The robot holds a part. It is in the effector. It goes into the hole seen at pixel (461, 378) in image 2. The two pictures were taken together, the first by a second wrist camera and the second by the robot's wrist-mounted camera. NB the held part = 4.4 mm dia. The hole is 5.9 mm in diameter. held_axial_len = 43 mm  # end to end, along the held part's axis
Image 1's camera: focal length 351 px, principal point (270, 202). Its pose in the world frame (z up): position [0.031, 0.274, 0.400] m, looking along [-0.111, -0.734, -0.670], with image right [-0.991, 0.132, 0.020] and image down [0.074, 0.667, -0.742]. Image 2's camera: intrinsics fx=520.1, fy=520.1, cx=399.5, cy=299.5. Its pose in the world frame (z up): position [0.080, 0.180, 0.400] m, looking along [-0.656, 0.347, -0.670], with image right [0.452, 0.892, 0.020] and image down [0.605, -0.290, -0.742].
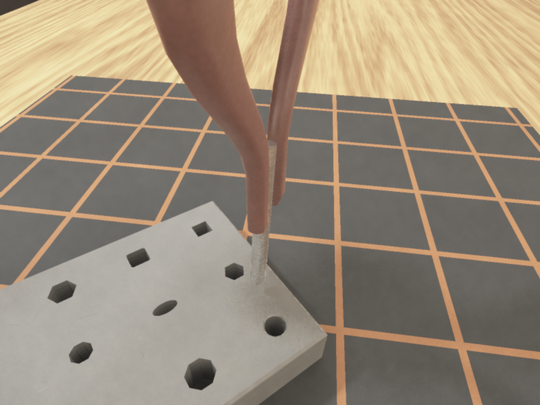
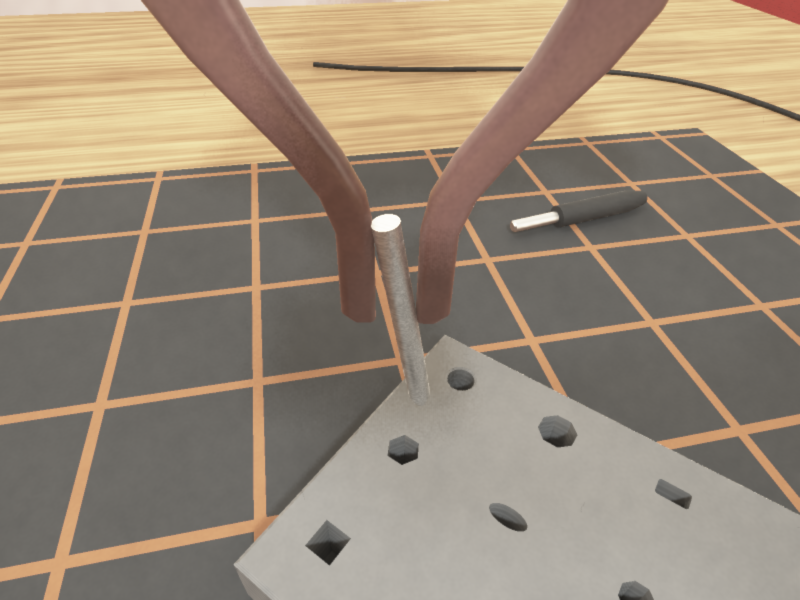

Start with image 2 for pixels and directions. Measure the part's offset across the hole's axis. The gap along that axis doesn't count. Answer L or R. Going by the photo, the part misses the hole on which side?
L

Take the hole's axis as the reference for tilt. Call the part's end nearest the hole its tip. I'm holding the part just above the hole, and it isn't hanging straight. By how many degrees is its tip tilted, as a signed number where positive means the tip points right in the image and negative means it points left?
9°

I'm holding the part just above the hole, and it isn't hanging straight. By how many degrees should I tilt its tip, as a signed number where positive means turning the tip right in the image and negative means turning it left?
-9°

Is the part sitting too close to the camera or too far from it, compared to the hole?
Too close

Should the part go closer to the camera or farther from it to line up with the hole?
Farther

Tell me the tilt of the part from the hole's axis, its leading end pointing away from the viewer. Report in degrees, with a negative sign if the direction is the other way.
2

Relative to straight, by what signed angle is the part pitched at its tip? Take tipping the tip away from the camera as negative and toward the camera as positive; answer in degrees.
-2°
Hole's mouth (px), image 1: (275, 325)
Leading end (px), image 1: (257, 282)
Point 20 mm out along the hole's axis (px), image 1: (277, 281)
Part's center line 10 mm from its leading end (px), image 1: (259, 256)
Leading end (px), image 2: (420, 400)
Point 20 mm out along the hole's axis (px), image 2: (471, 312)
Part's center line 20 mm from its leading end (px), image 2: (407, 332)
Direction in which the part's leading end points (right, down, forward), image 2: [0.15, 0.73, 0.67]
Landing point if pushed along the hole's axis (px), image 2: (420, 410)
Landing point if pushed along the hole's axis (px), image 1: (257, 288)
